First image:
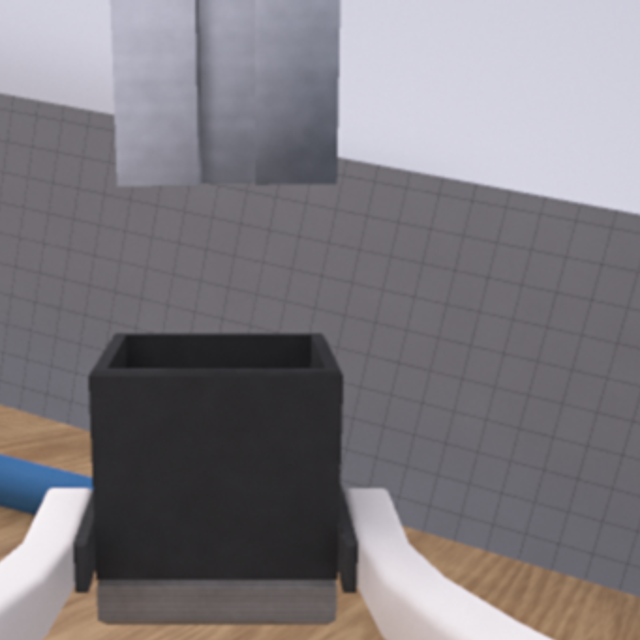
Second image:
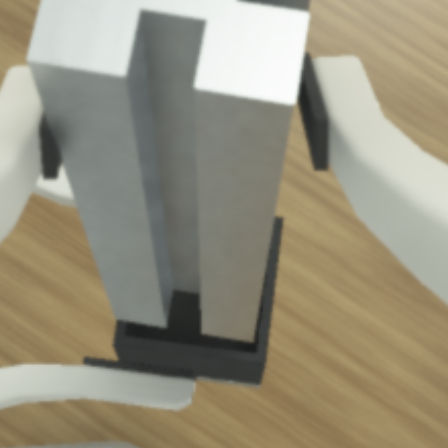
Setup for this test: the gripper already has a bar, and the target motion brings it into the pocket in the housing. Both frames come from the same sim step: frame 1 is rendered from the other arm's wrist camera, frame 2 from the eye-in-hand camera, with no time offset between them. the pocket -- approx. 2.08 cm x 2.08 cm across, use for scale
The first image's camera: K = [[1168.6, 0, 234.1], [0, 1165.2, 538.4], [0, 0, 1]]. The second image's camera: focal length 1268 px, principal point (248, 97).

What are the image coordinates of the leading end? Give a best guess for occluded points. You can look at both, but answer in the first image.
(230, 181)
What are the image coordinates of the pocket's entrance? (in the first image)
(217, 350)
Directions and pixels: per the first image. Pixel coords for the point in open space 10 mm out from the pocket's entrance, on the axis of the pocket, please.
(217, 251)
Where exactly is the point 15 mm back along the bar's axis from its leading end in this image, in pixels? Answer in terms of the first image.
(229, 16)
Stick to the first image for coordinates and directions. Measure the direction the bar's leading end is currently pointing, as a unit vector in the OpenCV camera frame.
[0.01, 0.95, 0.32]
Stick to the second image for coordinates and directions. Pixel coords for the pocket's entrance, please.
(199, 279)
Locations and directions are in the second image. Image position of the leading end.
(196, 262)
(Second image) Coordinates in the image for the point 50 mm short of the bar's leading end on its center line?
(191, 151)
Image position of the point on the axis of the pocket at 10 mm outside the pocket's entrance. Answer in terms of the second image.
(199, 264)
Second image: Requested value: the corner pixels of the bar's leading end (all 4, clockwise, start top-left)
(141, 186), (274, 208), (252, 342), (114, 318)
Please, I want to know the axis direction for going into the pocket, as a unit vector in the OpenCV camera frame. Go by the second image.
[-0.03, 0.36, 0.93]
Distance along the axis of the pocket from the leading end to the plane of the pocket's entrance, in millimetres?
16.8 mm
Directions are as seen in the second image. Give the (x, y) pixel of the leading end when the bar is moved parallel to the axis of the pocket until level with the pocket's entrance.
(197, 287)
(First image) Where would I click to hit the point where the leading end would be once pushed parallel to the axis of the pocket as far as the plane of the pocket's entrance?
(230, 350)
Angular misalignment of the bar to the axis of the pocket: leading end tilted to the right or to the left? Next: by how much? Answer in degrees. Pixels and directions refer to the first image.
right, 1°
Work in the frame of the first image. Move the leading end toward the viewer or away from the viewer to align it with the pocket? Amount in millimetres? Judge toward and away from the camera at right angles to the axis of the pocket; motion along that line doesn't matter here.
away, 0.2 mm
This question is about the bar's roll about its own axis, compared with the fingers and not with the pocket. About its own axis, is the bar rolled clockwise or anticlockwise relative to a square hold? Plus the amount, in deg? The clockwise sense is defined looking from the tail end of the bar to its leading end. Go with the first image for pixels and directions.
clockwise, 12°
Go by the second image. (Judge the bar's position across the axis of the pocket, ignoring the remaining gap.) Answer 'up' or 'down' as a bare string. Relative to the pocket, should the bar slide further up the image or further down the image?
up
